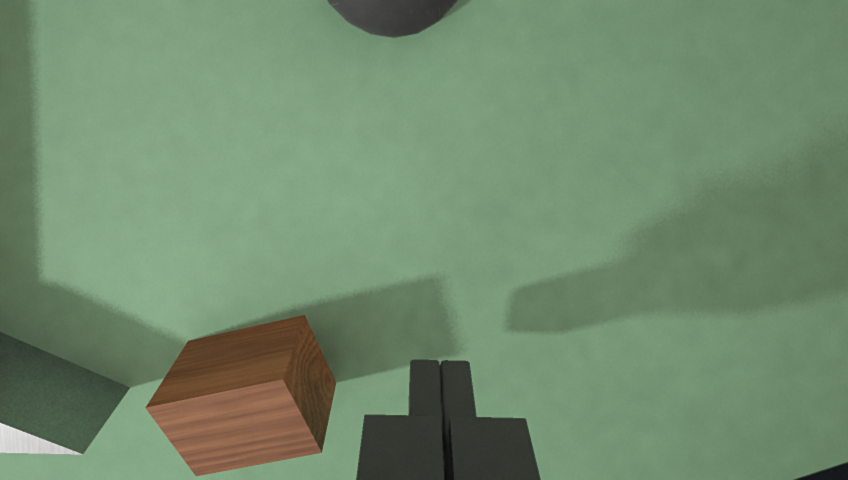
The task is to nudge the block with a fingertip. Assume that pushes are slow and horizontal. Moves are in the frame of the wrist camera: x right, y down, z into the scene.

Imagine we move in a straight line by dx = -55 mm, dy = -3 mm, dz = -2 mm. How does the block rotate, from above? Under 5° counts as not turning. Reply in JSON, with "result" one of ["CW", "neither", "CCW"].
{"result": "CCW"}
